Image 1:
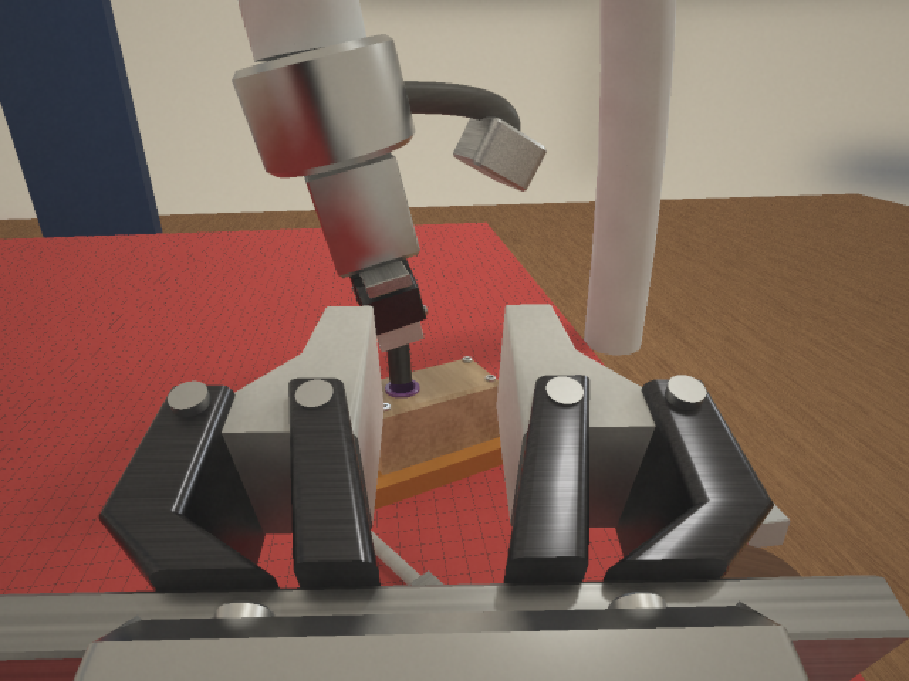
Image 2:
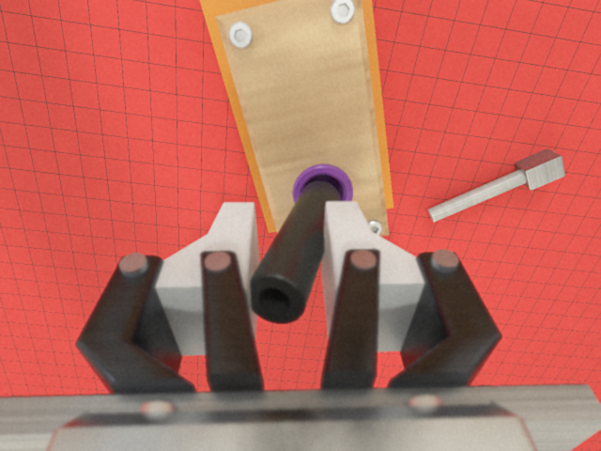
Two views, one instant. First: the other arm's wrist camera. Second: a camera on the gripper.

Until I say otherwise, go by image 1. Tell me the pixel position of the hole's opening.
[402, 386]
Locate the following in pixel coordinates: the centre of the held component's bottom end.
[401, 381]
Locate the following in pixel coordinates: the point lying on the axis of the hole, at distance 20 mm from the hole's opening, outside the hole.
[400, 353]
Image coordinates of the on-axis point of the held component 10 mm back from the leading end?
[399, 363]
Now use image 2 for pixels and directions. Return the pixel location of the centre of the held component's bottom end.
[320, 200]
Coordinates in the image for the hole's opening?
[323, 195]
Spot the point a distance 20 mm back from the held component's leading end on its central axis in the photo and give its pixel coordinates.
[306, 231]
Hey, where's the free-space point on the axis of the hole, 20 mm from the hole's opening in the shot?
[329, 226]
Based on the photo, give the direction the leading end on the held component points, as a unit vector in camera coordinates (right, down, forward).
[0.23, -0.46, 0.85]
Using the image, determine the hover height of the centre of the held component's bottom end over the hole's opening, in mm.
2.6
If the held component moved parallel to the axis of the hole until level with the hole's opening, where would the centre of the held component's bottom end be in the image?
[319, 196]
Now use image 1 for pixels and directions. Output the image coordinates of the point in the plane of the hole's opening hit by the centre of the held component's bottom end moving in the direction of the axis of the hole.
[401, 385]
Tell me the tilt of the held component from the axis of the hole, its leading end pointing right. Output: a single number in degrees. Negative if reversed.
+2
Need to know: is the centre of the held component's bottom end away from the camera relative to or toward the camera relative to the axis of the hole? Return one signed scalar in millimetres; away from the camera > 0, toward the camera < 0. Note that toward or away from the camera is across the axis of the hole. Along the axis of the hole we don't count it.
+0.9
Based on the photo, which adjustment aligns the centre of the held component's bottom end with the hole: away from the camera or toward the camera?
toward
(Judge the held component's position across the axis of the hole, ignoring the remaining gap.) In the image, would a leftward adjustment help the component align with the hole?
No
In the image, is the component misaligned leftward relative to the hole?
Yes
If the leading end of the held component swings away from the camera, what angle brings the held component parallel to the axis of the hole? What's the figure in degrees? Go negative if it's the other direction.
+15
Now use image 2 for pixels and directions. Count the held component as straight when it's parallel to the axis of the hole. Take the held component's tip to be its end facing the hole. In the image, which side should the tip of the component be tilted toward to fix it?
Left
